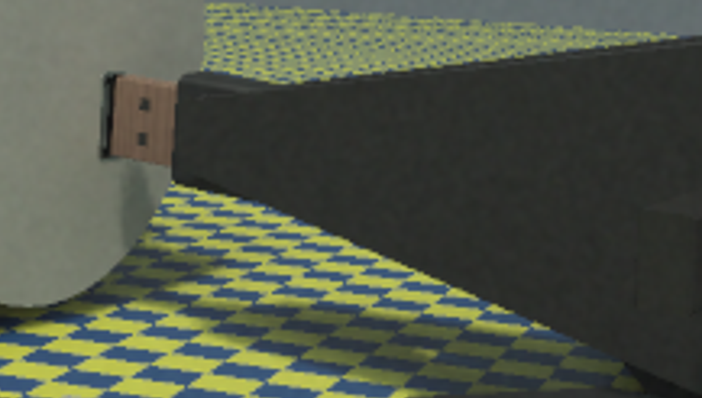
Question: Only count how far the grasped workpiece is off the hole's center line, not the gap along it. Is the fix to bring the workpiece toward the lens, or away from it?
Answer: Away from the lens, 1 mm.
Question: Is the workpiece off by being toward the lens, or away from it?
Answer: Toward the lens, 1 mm.
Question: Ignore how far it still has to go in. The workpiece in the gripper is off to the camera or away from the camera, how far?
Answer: To the camera, 1 mm.
